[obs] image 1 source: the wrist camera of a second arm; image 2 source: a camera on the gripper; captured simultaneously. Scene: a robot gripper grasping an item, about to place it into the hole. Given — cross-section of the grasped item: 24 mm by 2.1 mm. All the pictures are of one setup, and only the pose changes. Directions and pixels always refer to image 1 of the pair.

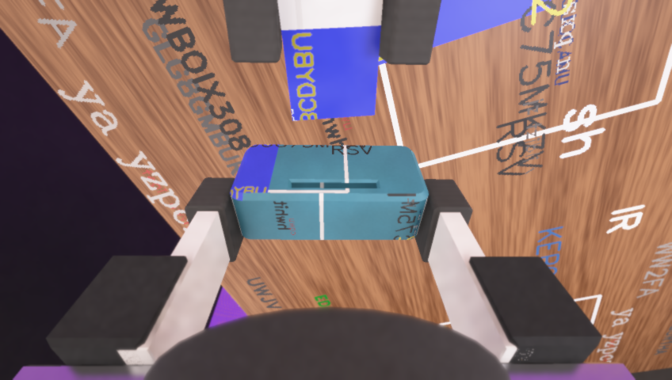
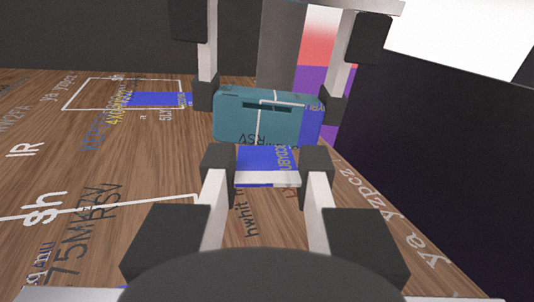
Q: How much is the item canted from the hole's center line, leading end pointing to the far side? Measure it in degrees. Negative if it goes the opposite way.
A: 0
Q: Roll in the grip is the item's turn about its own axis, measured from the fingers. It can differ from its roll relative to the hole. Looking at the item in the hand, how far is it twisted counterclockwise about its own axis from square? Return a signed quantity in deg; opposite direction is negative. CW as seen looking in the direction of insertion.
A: 0
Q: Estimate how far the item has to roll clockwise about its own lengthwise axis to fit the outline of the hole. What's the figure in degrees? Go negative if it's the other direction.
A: 6
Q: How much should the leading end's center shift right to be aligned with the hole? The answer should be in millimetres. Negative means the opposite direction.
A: 0

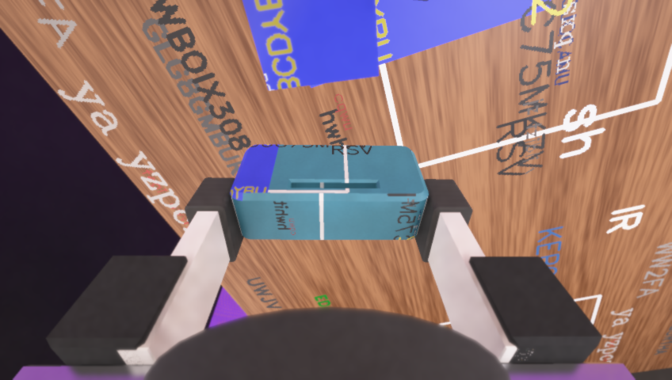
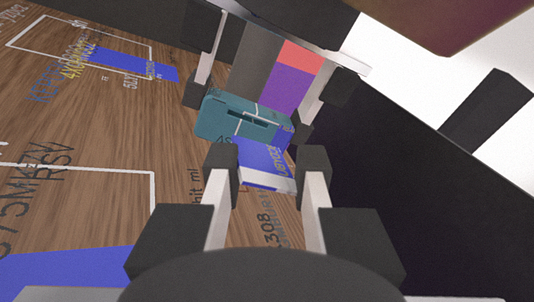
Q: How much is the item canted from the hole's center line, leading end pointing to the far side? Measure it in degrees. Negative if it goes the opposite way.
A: -1
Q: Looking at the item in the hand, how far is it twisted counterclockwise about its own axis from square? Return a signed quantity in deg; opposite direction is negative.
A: -24
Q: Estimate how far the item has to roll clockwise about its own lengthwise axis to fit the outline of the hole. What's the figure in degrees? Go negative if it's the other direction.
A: -2
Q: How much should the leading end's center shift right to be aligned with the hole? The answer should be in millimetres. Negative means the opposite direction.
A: 3

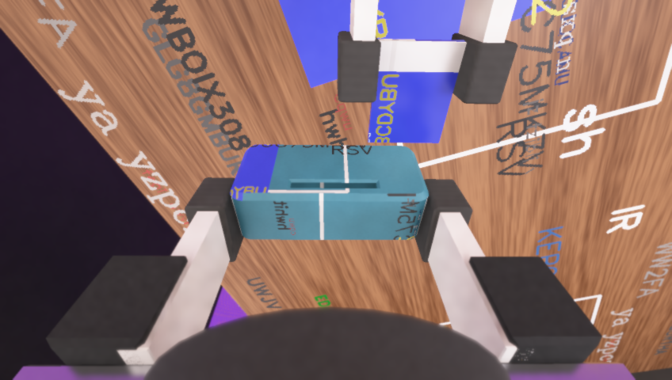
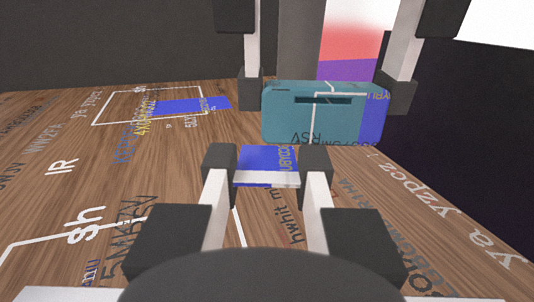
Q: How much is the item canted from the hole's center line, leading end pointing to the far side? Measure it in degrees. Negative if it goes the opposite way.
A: 0
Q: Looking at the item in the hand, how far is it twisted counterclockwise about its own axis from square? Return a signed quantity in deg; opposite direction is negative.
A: 0
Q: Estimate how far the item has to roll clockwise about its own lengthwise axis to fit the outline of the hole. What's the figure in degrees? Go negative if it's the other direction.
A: 0
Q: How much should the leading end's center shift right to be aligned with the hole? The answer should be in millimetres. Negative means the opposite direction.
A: -20

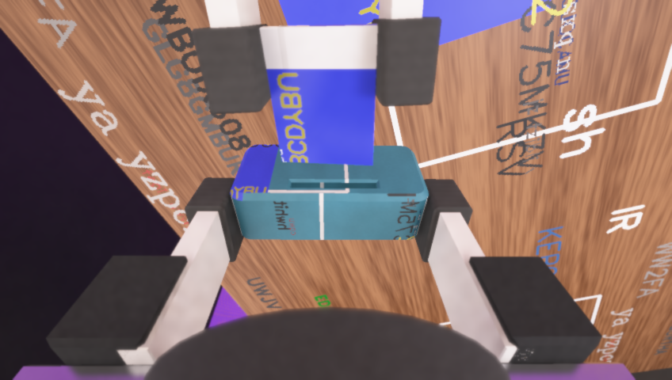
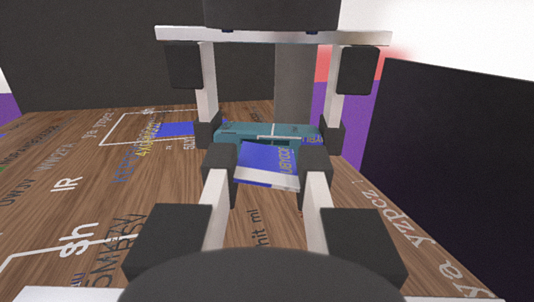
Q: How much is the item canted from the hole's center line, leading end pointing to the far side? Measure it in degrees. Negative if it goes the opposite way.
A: -4
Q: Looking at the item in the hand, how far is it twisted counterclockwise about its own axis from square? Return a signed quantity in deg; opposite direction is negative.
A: -9
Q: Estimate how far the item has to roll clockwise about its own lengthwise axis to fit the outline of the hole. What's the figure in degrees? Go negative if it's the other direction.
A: -9
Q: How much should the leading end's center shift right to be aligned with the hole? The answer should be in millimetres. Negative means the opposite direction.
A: 2
